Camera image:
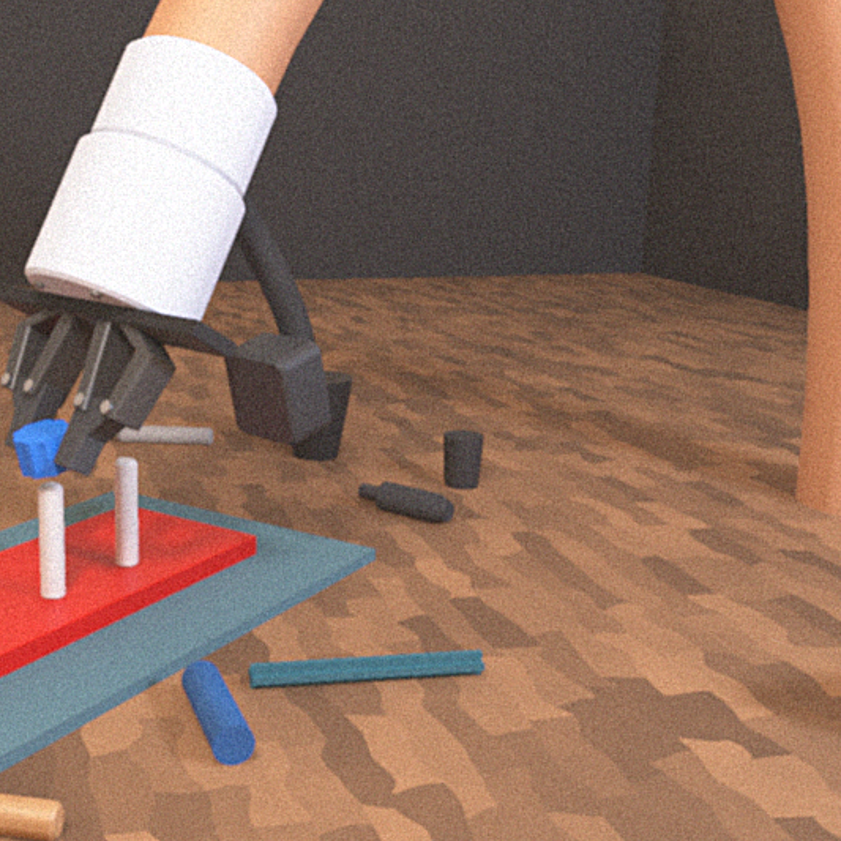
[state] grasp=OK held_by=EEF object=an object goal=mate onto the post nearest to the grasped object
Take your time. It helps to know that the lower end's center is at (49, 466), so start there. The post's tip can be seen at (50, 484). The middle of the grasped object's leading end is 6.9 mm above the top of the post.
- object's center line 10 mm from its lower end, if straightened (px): (49, 439)
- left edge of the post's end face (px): (41, 484)
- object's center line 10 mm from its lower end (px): (43, 441)
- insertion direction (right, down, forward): [0.00, 0.97, 0.23]

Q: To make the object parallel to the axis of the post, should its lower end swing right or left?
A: left

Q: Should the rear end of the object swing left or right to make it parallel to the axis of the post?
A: right
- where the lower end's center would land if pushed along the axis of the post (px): (50, 484)
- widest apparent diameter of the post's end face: 18 px
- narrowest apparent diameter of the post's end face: 5 px

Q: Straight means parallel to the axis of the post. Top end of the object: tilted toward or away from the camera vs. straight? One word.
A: toward

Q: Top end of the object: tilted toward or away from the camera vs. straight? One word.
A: toward
